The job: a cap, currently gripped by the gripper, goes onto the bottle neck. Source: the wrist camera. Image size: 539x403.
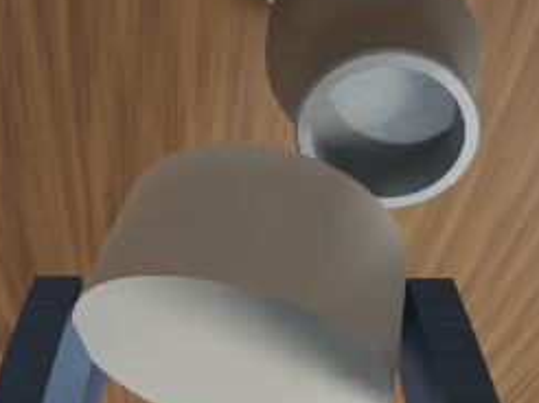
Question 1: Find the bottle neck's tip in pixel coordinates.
[389, 137]
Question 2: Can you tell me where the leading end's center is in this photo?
[263, 251]
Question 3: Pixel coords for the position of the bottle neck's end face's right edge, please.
[477, 138]
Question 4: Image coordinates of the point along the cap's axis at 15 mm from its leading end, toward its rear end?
[239, 333]
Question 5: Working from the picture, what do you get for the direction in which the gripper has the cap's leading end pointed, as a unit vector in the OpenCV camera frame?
[0.24, -0.80, 0.56]
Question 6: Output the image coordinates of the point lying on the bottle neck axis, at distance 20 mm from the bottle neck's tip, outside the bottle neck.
[399, 197]
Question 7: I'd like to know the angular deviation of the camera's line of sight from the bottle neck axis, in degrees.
32.7
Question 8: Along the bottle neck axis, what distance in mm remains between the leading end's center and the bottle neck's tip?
36 mm
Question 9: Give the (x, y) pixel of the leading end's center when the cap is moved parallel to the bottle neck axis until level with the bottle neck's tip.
[278, 130]
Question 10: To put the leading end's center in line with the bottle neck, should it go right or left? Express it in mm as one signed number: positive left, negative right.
-23
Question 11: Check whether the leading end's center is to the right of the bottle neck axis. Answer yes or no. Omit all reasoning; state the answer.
no
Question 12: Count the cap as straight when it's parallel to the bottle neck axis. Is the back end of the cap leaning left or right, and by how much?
Left, 8.5°
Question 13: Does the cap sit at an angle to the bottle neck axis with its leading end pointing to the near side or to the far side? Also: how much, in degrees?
6.6 degrees to the near side
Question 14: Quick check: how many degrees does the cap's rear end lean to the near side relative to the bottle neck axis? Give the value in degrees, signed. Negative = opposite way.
-6.6
